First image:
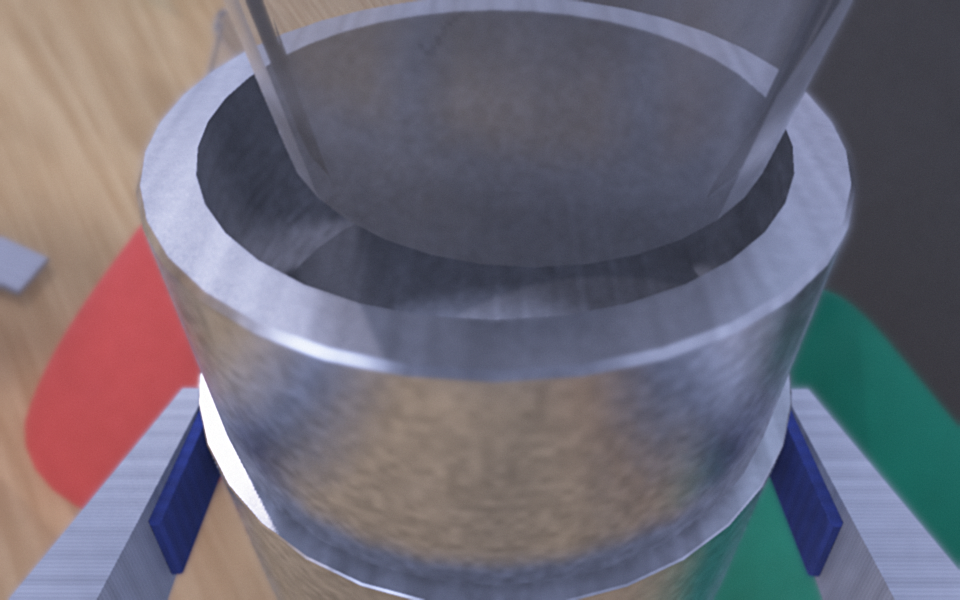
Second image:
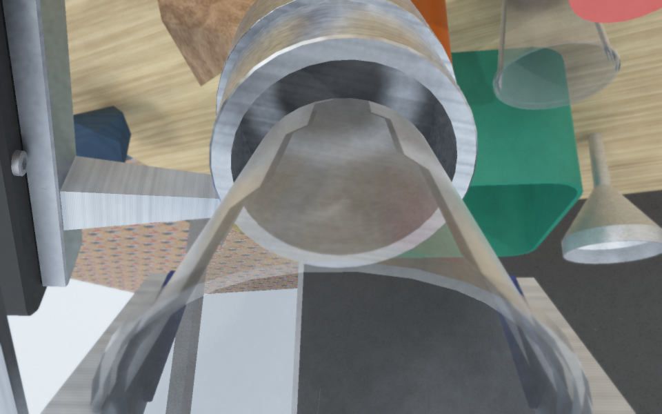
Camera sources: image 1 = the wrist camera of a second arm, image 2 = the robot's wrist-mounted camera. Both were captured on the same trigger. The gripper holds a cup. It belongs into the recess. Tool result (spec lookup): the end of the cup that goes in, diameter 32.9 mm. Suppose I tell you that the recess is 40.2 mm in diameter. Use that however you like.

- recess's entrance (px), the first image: (494, 120)
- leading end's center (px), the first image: (525, 99)
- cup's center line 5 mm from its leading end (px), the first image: (528, 30)
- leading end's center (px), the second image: (344, 184)
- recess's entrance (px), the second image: (344, 170)
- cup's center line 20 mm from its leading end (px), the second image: (342, 258)
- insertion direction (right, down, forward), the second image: [-0.05, -0.59, 0.80]
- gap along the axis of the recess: 1.4 mm
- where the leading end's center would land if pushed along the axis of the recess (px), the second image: (343, 180)
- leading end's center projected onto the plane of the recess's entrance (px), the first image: (524, 118)

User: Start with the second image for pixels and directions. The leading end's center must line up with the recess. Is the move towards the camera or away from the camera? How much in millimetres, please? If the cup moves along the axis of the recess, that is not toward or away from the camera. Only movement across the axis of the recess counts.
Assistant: 2.1 mm towards

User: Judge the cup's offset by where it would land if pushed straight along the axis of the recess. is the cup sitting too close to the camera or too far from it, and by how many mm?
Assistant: too far from the camera, 2.1 mm

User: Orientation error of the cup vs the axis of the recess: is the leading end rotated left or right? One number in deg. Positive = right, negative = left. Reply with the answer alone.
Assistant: +4.3

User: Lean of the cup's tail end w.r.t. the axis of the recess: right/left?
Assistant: left

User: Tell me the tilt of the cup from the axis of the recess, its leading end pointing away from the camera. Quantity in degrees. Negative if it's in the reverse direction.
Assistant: +1.5

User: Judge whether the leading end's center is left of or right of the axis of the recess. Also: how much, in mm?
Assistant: 0.5 mm left

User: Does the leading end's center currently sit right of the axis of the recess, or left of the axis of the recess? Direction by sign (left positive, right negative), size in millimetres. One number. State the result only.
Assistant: +0.5

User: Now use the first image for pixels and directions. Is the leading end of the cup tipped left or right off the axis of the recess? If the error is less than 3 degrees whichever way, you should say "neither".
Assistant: neither
